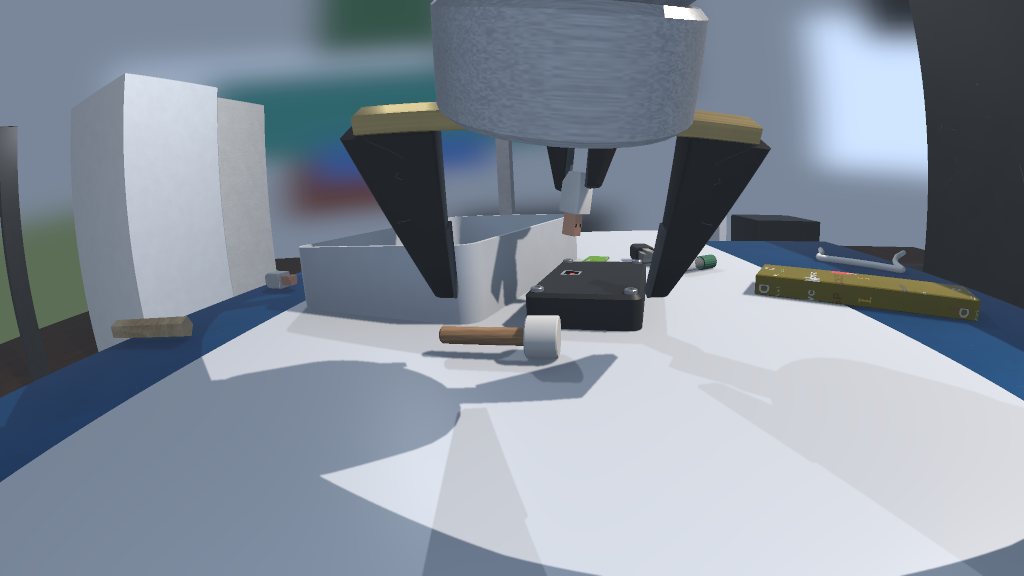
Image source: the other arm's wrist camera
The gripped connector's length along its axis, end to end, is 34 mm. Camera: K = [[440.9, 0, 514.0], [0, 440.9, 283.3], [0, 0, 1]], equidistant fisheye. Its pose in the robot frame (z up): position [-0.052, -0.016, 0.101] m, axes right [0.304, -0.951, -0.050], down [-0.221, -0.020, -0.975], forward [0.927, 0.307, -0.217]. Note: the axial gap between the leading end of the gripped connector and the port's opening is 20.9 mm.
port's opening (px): (571, 272)
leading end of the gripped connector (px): (571, 234)
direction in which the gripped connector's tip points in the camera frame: [-0.10, 0.96, 0.27]
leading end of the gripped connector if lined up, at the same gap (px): (570, 234)
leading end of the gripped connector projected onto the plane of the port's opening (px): (572, 272)
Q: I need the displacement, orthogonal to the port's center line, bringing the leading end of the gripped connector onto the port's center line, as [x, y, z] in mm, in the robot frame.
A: [0.0, 0.6, 0.0]
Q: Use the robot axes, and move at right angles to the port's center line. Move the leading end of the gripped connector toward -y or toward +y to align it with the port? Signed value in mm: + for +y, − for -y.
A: 0.6
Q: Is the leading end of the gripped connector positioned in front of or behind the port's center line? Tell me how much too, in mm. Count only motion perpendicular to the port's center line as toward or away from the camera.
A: Hard to tell from this view: probably between 5.0 mm in front and 7.0 mm behind. I'd look again from closer, or from another side.
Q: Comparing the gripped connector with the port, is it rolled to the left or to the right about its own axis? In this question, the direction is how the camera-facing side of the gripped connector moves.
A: left
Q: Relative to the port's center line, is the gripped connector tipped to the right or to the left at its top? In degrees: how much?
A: 9° right
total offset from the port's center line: 0.6 mm
